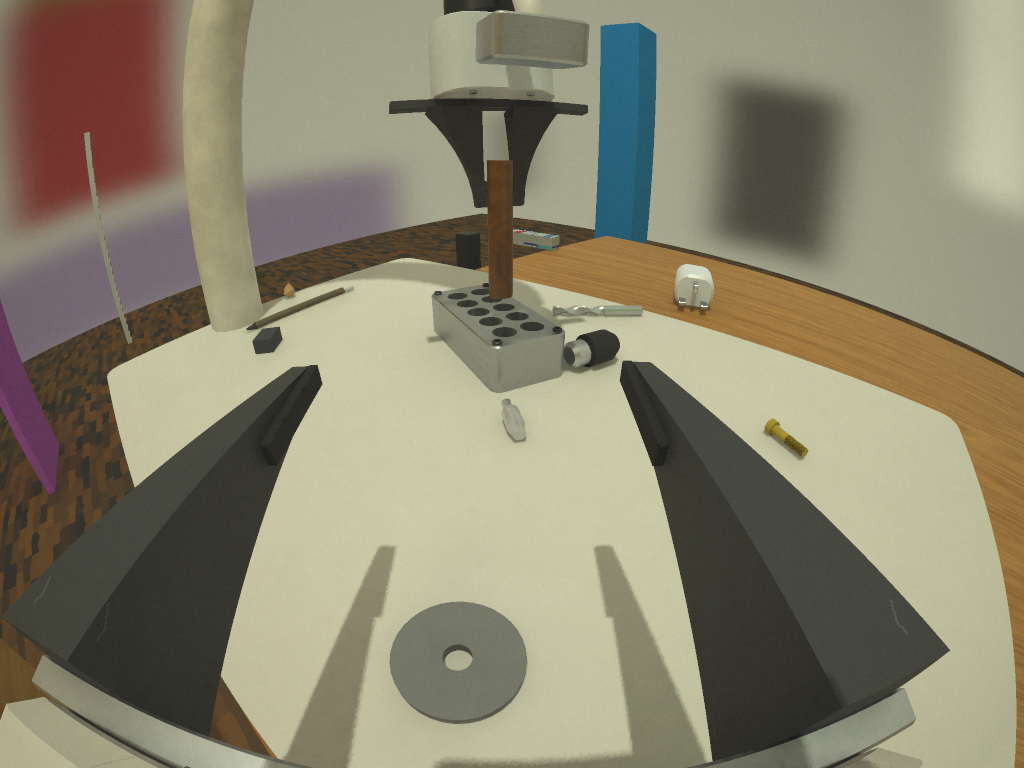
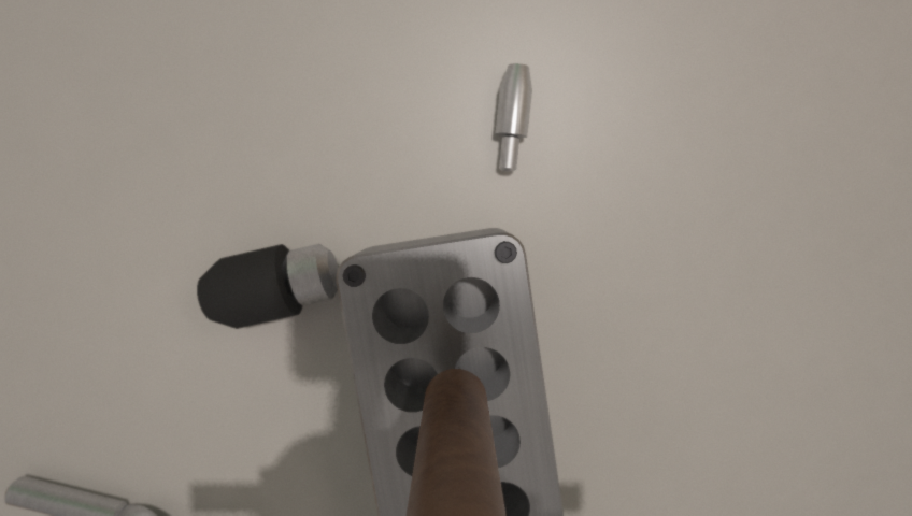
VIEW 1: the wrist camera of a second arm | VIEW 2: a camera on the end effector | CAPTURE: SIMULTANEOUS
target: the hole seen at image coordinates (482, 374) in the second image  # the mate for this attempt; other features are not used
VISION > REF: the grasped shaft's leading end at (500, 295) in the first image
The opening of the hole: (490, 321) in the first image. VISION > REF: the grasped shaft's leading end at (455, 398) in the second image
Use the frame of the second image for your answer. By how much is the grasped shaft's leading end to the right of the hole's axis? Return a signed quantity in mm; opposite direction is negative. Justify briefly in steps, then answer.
Tip at (455, 398), hole at (482, 374)
Gap along the axis ≈ 17.0 mm
Pushed straight in, it lands at (455, 377)
Its miss has a component of 26.4 px to the left
Scale that way ≈ 3.6 px/mm
Offset = 26.4 / 3.6 = 7.3 mm
Answer: -7.3
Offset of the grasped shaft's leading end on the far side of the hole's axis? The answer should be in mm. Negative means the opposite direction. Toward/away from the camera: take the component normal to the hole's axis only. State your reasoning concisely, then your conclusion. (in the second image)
The second image: tip at (455, 398), hole at (482, 374)
The first image: tip at (500, 295), hole at (490, 321)
Let g be the gap along the axis, d the offset away from the second image's camera, and s the offset to the right in the second image
s ≈ -7.3 mm
In the second image it looks 4.8 mm out along the axis: 0.3 g + 0.95 d + 0.07 s = 4.8
In the first image it looks 16.8 mm out along the axis: 0.93 g + 0.35 d - 0.13 s = 16.8
Solving: g = 17.0 mm, d = 0.2 mm
Answer: 0.2
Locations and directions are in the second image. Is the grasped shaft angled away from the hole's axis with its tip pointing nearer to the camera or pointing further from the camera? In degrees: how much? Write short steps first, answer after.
If it were straight, the grasped shaft would be seen about 20° from end-on
It's seen about 20° from end-on
Its back end leans 20 - 20 = 0°
Answer: 0°
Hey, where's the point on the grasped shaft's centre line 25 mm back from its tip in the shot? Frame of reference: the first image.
(500, 257)
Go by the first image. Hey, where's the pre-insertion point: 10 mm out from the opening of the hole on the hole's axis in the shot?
(490, 307)
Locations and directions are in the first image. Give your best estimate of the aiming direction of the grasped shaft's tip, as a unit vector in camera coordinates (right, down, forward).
[0.00, 0.86, 0.52]
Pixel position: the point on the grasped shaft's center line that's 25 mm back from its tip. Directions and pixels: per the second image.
(455, 441)
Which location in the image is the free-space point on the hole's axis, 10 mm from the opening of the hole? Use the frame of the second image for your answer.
(483, 386)
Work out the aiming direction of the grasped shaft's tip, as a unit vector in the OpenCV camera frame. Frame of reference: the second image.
[0.00, -0.10, 1.00]
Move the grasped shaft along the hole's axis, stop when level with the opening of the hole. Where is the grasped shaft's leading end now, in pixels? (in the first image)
(501, 319)
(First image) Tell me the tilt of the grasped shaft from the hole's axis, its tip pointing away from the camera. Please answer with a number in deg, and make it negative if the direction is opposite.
0
